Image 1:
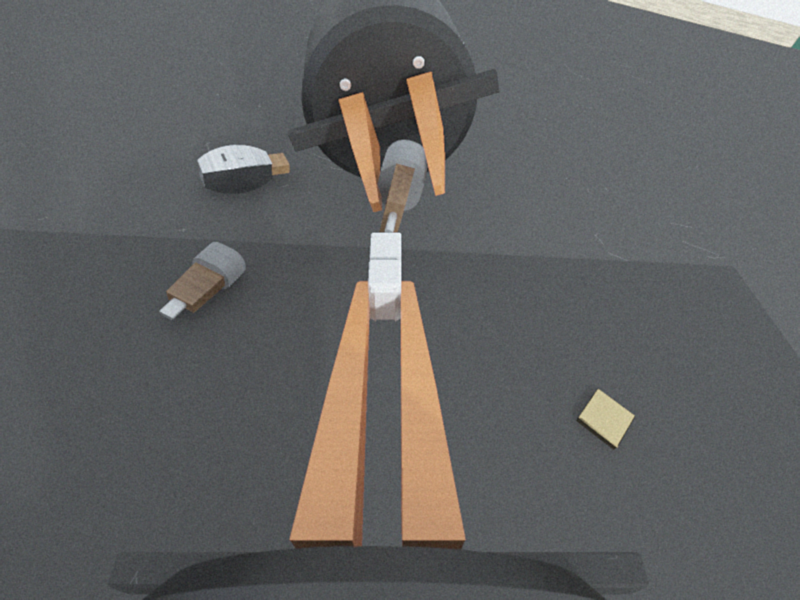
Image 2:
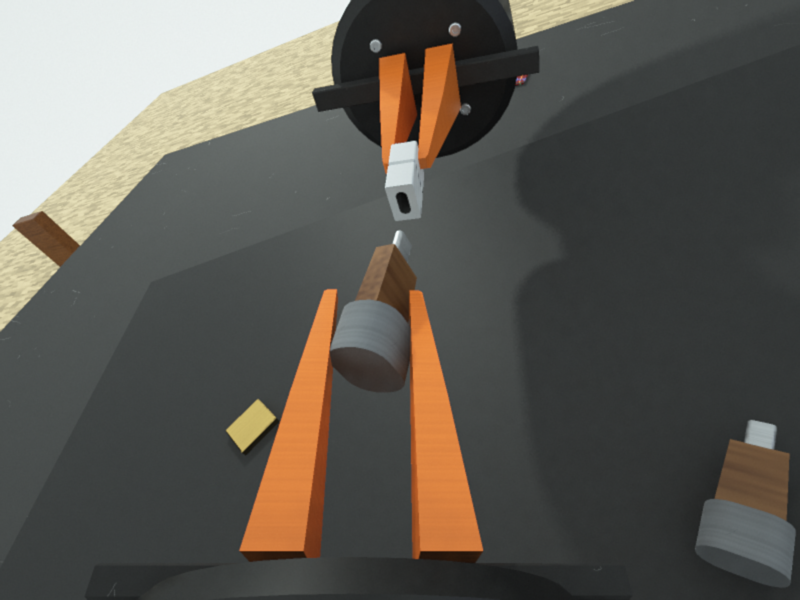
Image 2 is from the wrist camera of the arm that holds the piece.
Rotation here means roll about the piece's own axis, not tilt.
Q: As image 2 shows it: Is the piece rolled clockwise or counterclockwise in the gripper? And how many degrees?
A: counterclockwise, 28°

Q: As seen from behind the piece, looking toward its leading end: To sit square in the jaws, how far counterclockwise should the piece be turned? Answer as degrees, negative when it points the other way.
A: -28

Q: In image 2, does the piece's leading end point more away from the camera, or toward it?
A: away

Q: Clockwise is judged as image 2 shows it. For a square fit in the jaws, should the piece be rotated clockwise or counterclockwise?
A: clockwise
